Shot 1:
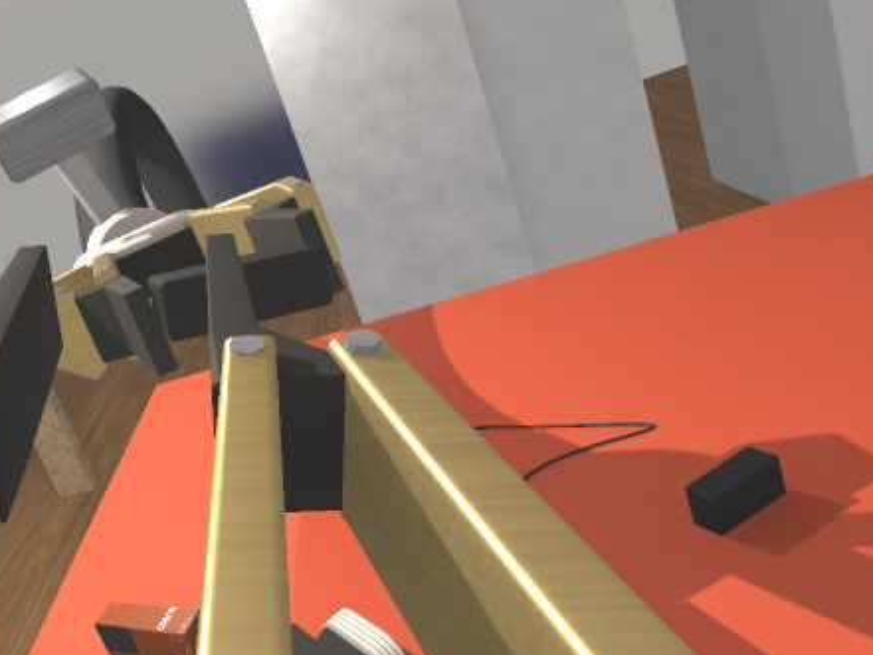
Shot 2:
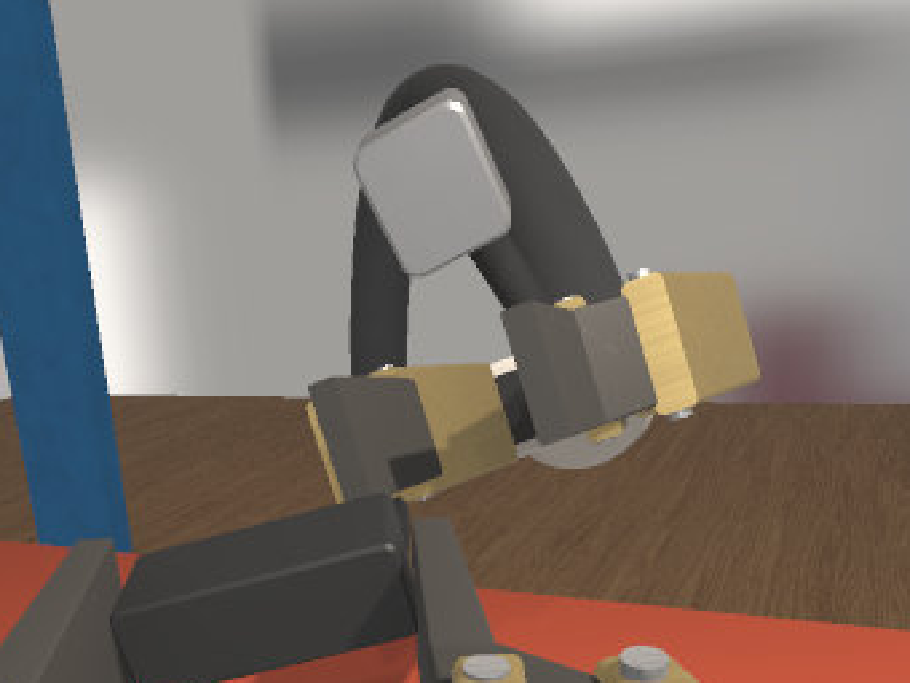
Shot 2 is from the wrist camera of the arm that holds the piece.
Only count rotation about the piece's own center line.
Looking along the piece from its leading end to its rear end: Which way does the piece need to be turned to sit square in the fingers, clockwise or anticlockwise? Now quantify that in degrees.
anticlockwise, 12°
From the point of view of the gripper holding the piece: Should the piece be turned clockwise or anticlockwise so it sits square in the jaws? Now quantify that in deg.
clockwise, 12°
